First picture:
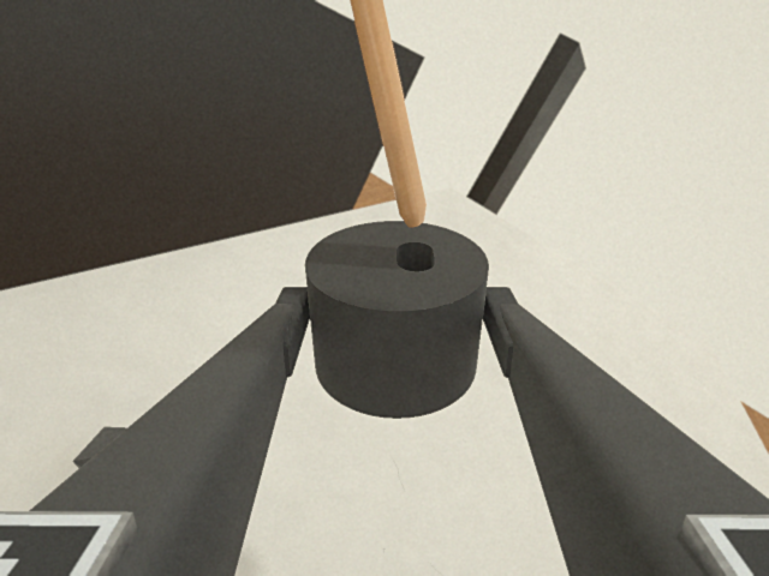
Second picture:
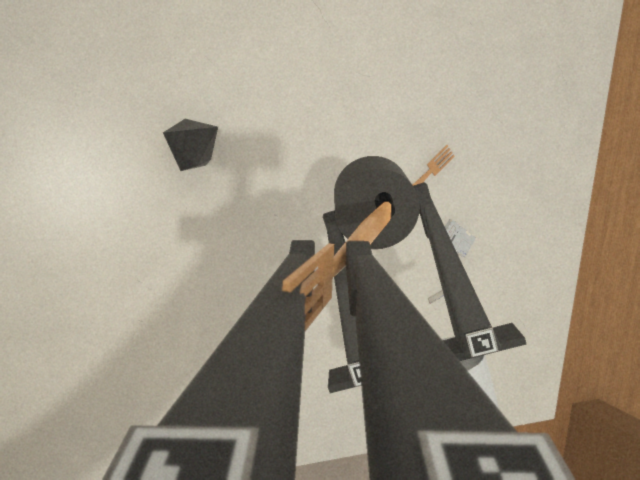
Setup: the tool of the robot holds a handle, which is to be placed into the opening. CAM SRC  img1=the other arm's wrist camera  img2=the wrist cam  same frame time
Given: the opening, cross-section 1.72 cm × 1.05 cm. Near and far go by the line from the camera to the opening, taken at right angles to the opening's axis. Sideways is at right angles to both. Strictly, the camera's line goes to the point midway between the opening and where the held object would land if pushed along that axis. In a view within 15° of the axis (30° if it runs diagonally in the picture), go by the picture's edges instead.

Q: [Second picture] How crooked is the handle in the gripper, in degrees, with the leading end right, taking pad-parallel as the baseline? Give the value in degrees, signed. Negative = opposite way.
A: 17
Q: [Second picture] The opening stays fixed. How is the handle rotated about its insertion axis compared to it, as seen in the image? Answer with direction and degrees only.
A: clockwise 19 degrees
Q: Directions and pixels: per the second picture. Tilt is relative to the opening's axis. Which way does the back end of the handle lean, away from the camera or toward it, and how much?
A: Toward the camera, 15 degrees.
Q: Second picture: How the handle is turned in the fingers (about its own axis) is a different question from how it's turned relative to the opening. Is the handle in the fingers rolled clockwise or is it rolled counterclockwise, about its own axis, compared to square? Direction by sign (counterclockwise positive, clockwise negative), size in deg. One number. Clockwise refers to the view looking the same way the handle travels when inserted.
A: -1
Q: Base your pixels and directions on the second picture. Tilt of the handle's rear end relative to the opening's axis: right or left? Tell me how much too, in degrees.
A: left, 12°
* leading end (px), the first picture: [416, 223]
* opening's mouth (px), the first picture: [415, 256]
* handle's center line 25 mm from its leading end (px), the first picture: [395, 130]
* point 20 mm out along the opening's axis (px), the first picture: [417, 189]
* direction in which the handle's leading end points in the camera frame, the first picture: [0.23, 0.92, 0.30]
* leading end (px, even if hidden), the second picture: [387, 211]
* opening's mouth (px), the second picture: [384, 205]
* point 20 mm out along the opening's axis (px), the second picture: [389, 217]
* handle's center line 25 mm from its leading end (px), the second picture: [379, 219]
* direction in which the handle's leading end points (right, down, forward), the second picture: [0.31, -0.23, 0.92]
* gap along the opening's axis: 10.0 mm
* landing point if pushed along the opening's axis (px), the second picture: [384, 205]
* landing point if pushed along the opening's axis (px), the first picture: [415, 256]
